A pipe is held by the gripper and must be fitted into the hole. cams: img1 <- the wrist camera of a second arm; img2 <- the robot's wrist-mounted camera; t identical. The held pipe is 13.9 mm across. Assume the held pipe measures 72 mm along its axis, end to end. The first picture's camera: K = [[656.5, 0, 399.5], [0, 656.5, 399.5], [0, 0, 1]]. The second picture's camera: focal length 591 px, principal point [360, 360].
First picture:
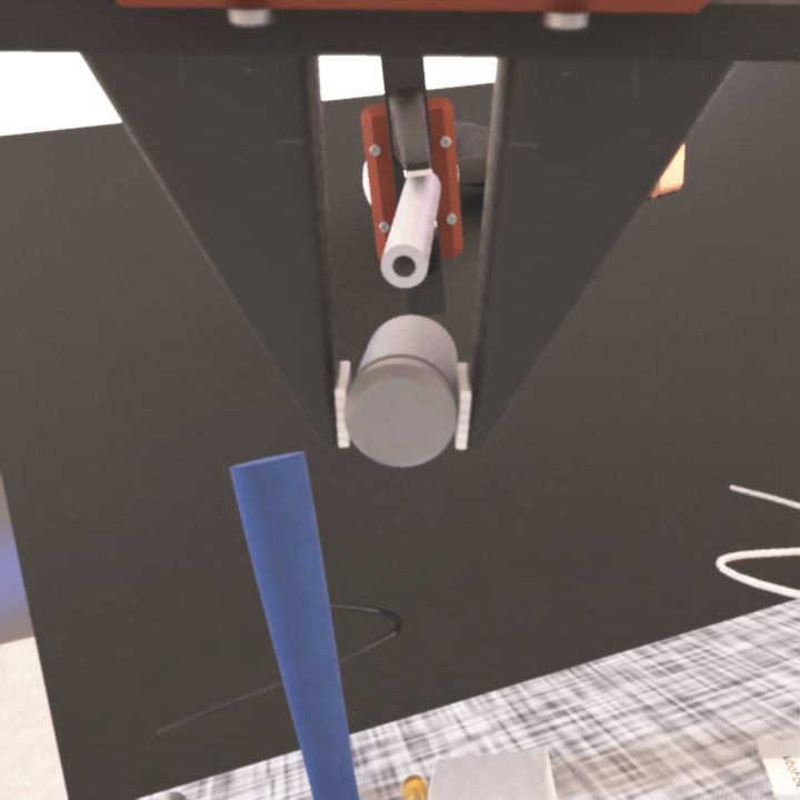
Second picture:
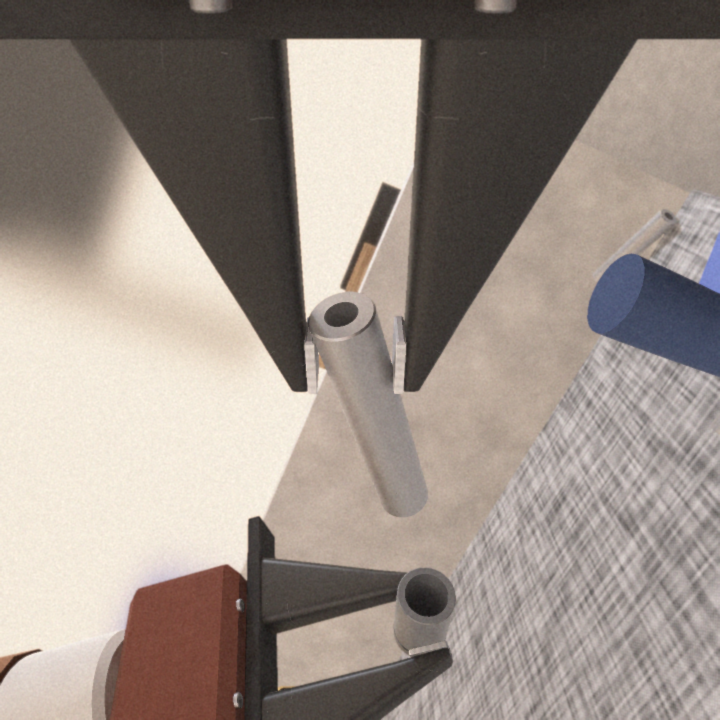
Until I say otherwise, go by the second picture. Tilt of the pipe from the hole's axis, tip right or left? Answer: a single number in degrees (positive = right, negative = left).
12.2
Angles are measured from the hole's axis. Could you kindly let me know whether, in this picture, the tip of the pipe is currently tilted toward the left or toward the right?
The tip is tilted toward the right.
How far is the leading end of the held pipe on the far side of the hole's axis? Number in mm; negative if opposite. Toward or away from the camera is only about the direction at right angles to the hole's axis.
2.8
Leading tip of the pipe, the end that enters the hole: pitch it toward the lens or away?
Toward the lens
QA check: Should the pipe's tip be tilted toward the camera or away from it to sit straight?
The tip should be tilted 5.4° toward the camera.
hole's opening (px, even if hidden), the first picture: [412, 358]
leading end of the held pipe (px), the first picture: [404, 266]
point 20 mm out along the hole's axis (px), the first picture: [417, 332]
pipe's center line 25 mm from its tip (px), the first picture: [411, 234]
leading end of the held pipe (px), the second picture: [403, 495]
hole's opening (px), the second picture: [426, 594]
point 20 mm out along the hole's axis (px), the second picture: [431, 567]
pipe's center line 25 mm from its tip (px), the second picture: [387, 446]
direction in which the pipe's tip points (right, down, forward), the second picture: [0.22, 0.66, 0.72]
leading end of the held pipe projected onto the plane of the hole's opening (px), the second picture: [395, 580]
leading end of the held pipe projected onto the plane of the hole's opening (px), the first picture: [384, 315]
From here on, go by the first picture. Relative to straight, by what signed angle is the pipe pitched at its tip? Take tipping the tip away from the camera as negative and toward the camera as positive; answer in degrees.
-13.1°
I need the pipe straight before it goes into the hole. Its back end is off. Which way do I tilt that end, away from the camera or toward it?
Away from the camera.
